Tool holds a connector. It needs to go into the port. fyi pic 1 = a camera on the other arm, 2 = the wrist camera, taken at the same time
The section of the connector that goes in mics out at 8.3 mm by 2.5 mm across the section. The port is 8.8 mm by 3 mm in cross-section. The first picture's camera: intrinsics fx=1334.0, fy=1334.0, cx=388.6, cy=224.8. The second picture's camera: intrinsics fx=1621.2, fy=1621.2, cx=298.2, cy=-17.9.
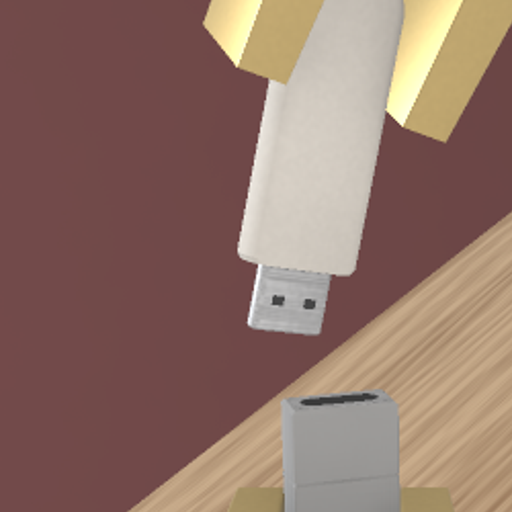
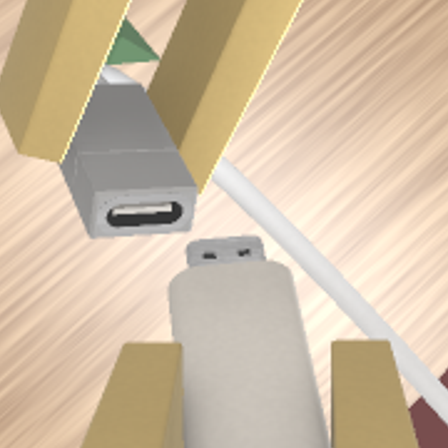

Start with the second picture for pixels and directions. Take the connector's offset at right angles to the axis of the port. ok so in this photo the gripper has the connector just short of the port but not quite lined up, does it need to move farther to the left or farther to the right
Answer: farther to the left

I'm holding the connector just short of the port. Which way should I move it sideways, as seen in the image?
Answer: Left.

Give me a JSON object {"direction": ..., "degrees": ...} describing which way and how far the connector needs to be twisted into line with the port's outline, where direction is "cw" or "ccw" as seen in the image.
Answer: {"direction": "cw", "degrees": 11}

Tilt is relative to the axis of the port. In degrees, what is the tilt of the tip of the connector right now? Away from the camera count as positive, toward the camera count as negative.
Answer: +6°

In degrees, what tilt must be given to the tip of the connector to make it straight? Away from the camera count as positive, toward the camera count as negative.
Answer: -6°

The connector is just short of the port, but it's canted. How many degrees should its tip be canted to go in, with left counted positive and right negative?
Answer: +11°
